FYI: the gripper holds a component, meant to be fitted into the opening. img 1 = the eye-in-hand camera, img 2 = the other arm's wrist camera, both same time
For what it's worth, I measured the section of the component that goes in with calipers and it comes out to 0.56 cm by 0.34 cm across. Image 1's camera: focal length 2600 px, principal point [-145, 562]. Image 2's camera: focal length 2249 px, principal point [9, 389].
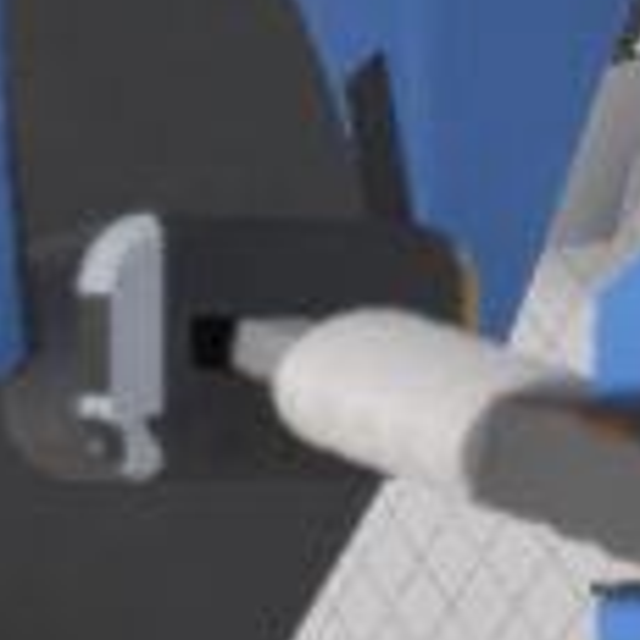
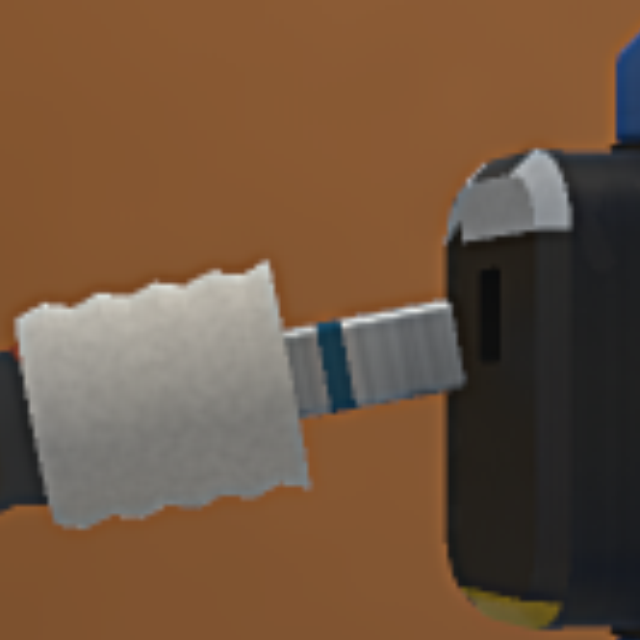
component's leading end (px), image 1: [270, 343]
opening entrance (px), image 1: [231, 342]
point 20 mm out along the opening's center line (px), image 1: [379, 328]
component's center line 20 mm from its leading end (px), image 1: [470, 418]
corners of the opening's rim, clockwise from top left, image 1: [189, 313], [272, 315], [272, 371], [189, 371]
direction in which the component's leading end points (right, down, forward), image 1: [-0.46, -0.29, 0.84]
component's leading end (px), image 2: [455, 343]
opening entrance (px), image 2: [489, 316]
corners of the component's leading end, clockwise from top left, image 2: [444, 299], [450, 300], [466, 389], [459, 386]
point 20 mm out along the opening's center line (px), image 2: [182, 314]
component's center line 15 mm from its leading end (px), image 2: [220, 387]
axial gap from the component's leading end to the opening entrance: 2.3 mm
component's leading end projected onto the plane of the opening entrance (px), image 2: [488, 343]
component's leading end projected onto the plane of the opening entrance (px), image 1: [255, 345]
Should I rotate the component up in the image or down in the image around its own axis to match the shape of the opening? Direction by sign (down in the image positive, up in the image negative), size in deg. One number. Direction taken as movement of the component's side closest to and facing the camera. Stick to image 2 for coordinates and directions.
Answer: -1.6
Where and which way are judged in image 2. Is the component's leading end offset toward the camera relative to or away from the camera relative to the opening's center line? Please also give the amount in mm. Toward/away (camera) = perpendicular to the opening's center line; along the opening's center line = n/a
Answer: away, 0.1 mm
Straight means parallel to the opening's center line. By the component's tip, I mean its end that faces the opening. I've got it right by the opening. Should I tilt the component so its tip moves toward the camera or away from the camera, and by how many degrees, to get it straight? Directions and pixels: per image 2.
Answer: Tip away from the camera, 15.2°
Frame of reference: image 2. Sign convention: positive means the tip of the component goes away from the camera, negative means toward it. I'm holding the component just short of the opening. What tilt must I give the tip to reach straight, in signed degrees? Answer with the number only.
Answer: 15.2
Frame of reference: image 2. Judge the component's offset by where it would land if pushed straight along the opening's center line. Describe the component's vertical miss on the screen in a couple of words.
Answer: Too far down
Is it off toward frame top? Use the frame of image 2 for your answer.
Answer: No
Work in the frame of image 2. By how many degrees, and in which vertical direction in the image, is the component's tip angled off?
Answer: 11.0° up
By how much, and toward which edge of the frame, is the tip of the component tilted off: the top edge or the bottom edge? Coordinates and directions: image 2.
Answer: 11.0° toward the top edge
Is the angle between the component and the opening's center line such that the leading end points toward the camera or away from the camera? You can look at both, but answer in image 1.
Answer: toward
